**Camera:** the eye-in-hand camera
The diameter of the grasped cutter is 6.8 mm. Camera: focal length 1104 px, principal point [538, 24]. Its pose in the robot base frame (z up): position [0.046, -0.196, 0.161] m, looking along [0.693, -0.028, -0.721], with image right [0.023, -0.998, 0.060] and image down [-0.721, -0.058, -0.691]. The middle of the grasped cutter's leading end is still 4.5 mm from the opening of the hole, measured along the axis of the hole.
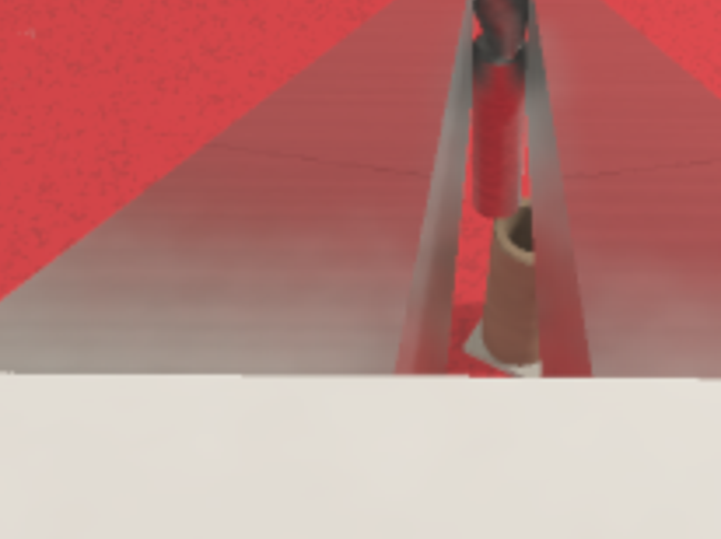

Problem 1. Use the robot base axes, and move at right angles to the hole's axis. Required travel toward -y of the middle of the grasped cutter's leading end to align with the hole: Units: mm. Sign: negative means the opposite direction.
+6
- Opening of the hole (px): [534, 228]
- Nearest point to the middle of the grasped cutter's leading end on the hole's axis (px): [537, 208]

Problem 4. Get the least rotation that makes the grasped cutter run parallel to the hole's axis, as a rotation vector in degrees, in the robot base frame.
[3, 0, 0]
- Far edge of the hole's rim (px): [537, 205]

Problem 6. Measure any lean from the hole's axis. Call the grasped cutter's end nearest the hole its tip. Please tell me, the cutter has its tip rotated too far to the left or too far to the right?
Too far to the right.

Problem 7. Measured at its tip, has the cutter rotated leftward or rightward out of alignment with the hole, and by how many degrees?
Rightward, 3°
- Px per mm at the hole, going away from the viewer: 5.6
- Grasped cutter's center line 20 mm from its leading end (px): [498, 103]
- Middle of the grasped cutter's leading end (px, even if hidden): [496, 203]

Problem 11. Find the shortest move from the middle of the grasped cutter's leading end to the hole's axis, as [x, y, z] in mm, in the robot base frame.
[-0.4, -5.7, -0.2]
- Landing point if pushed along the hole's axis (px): [494, 223]
